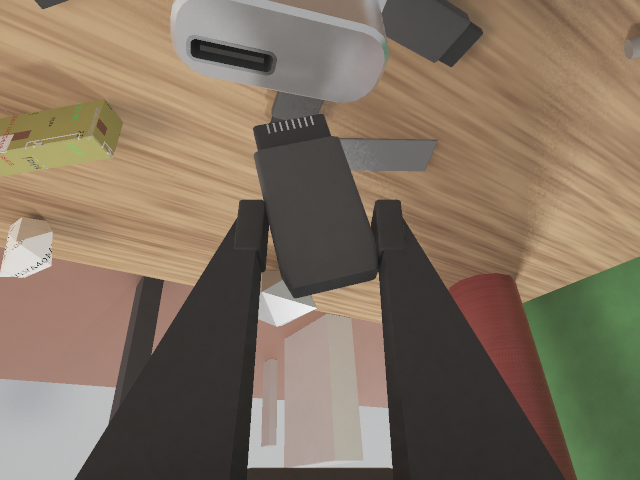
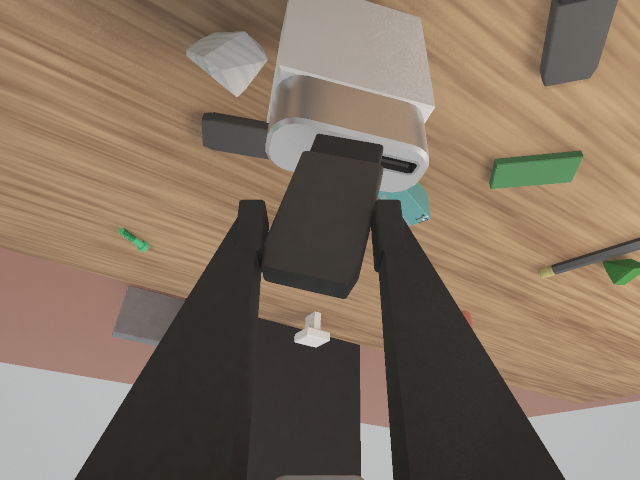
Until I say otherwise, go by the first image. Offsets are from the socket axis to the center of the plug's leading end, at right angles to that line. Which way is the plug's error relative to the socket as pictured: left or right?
Right

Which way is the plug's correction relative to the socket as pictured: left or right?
Left

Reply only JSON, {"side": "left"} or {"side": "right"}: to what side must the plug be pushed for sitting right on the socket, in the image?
{"side": "left"}

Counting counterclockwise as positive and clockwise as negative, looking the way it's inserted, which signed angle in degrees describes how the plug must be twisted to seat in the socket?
-15.4°

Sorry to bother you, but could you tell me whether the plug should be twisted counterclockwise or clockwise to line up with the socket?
Clockwise

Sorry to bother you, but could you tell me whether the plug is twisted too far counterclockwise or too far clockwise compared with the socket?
Counterclockwise

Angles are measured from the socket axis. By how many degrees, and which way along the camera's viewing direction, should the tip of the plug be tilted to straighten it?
2.2° away from the camera

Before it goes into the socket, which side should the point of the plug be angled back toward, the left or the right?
It should be angled back toward the right.

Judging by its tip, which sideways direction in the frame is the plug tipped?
Left

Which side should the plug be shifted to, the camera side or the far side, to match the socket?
The camera side, 14.4 mm.

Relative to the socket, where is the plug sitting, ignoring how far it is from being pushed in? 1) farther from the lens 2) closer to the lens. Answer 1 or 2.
1

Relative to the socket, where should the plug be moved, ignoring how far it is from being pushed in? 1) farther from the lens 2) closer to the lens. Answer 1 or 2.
2
